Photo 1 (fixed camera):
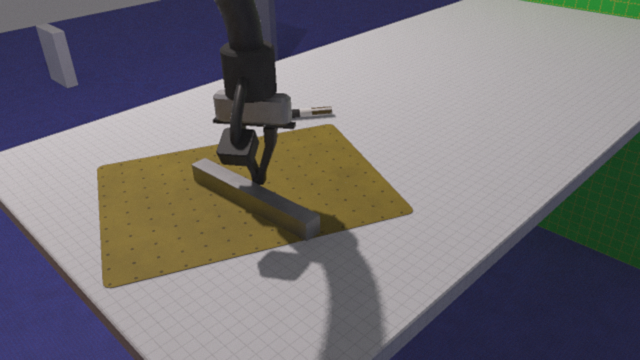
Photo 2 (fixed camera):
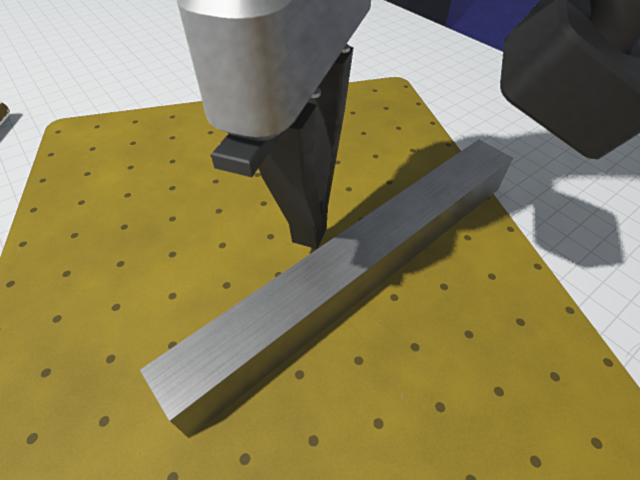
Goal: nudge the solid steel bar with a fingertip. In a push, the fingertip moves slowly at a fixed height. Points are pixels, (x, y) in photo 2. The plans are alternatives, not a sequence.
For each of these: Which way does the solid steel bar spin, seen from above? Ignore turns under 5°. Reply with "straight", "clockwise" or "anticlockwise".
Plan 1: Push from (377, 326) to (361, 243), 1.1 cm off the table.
straight
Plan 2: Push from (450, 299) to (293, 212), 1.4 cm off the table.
anticlockwise
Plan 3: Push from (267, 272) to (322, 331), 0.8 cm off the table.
anticlockwise
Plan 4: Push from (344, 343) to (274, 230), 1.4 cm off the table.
clockwise
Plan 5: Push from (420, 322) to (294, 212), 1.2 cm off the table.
clockwise
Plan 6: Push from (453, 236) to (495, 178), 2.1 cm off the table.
straight
